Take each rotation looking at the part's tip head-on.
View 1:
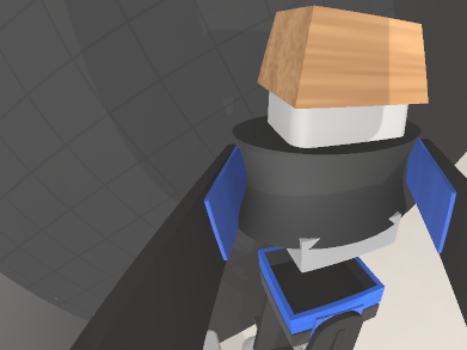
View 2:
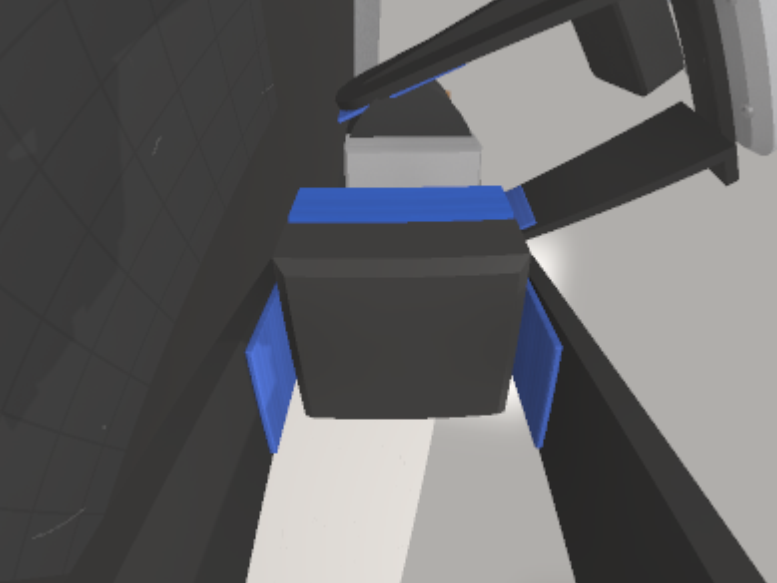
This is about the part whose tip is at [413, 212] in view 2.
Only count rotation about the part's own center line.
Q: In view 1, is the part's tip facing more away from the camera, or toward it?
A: away

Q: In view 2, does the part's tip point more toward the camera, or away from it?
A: toward

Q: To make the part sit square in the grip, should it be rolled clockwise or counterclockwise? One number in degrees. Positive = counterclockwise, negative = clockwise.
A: +27
